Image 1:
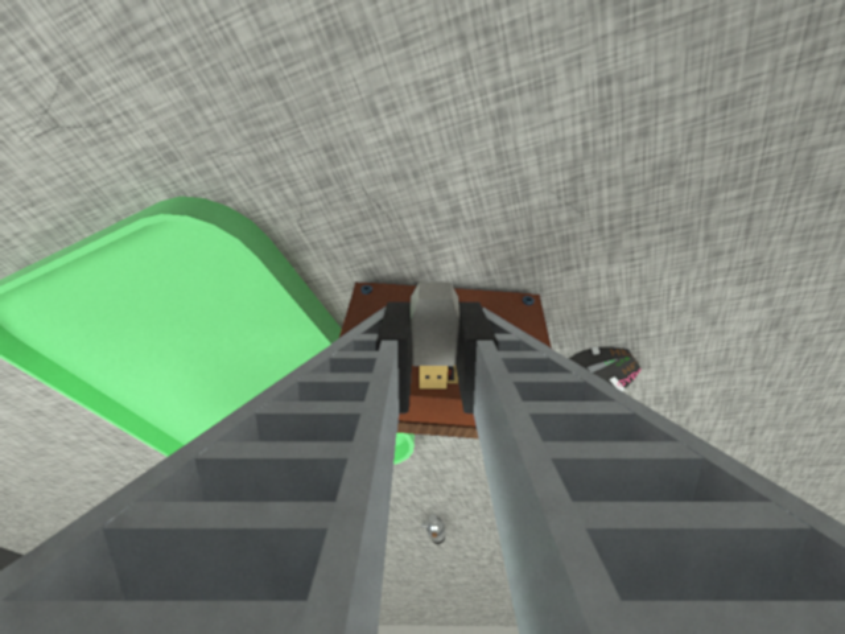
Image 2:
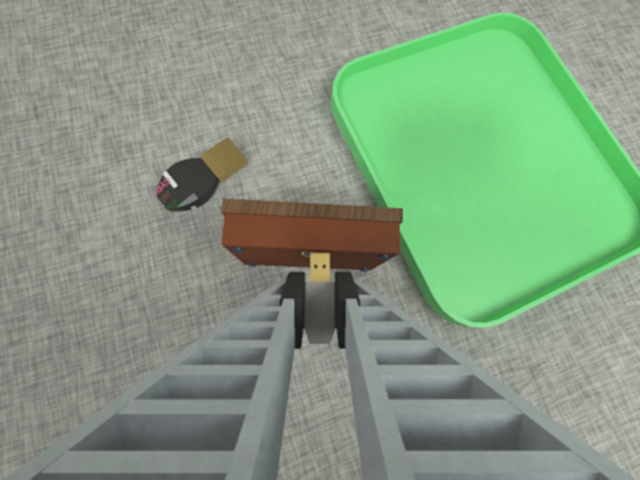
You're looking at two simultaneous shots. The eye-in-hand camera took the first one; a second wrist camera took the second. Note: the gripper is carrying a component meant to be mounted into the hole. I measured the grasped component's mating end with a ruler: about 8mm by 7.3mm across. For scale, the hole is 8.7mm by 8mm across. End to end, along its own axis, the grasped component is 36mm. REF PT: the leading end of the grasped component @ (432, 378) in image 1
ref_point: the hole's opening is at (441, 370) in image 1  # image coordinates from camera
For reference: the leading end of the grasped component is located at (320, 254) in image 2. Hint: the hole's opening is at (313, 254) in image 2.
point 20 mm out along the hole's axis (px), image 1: (446, 326)
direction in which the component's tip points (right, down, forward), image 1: [0.00, 0.72, 0.69]
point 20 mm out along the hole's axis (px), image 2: (311, 300)
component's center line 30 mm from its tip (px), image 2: (320, 327)
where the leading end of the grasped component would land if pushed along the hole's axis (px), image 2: (320, 253)
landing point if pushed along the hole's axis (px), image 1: (432, 380)
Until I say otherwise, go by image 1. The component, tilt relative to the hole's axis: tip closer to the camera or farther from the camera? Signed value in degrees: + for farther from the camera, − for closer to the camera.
0
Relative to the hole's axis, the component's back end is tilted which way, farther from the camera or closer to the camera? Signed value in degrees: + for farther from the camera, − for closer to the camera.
0
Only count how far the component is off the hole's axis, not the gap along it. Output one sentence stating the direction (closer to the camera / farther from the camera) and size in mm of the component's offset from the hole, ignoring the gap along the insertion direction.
The component is 4.3 mm closer to the camera.
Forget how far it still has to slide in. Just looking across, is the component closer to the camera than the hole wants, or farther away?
closer
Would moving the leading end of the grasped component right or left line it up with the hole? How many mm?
right, 2.4 mm
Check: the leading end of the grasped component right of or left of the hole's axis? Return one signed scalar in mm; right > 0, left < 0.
-2.4
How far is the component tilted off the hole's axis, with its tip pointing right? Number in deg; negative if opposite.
+2
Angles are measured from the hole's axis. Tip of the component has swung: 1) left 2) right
2
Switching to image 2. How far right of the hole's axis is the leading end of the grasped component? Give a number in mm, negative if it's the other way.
+2.8
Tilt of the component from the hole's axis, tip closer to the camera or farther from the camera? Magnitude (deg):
0°
